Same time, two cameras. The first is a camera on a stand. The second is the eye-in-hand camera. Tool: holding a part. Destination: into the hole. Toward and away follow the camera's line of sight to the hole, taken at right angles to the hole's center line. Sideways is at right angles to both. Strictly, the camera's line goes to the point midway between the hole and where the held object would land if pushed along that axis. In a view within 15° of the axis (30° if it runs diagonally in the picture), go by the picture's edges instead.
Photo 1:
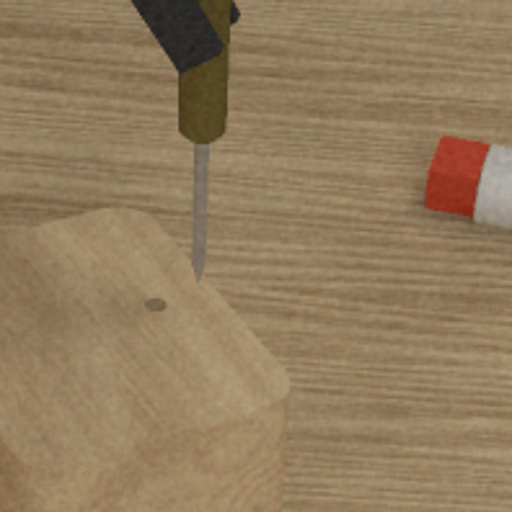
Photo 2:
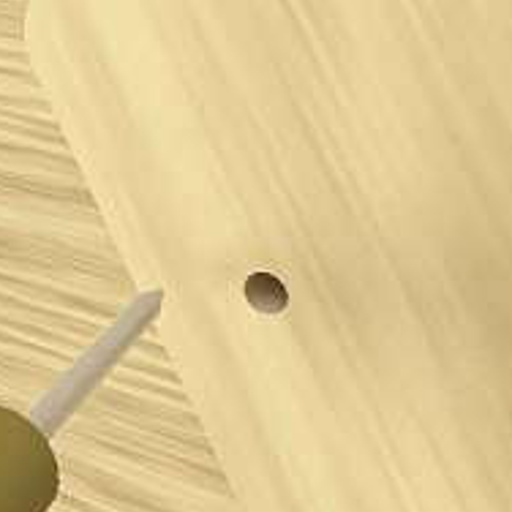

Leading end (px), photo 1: (198, 281)
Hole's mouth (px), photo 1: (156, 304)
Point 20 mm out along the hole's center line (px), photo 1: (156, 233)
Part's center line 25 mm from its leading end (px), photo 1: (200, 190)
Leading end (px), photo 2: (162, 290)
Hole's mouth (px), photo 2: (265, 293)
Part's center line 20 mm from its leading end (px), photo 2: (95, 363)
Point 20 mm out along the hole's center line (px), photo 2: (211, 367)
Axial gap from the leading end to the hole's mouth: 8.2 mm
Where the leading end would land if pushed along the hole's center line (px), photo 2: (185, 264)
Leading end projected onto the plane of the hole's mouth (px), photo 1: (197, 309)
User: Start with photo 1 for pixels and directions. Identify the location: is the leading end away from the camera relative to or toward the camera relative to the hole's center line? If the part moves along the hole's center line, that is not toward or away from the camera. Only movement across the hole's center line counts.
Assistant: Toward
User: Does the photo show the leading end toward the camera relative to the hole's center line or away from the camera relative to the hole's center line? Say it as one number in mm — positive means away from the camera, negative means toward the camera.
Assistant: -1.6
